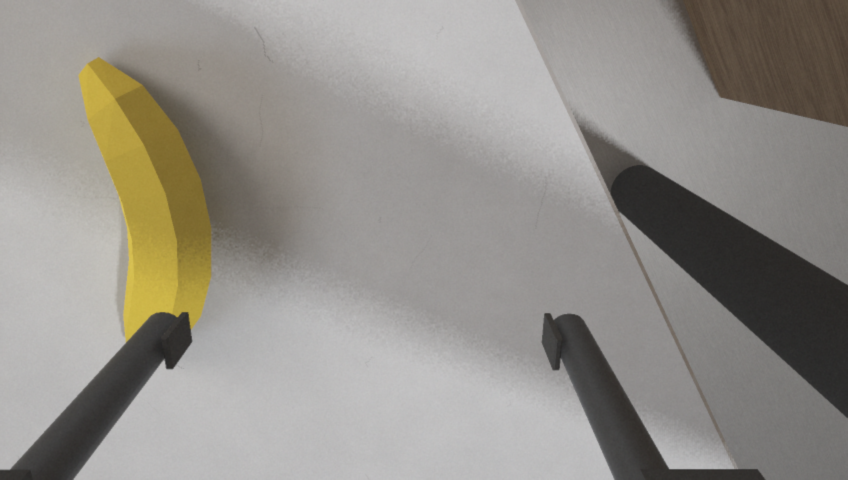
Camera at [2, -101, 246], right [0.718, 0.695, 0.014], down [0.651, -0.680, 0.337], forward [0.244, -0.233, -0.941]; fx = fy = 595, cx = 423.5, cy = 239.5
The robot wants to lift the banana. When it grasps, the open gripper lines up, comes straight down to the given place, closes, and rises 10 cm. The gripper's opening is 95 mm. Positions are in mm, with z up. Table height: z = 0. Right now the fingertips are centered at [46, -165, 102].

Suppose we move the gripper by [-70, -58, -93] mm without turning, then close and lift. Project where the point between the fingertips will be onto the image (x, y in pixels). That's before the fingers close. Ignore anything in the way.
[163, 206]

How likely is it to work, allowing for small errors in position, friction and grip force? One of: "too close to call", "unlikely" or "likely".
likely

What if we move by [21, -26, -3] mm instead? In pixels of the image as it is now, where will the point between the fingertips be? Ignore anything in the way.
[361, 421]

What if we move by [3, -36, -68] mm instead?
[324, 308]

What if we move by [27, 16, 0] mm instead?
[478, 351]

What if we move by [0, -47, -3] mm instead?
[261, 425]

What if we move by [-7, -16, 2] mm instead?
[307, 353]

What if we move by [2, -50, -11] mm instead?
[265, 417]

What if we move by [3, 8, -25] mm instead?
[397, 276]
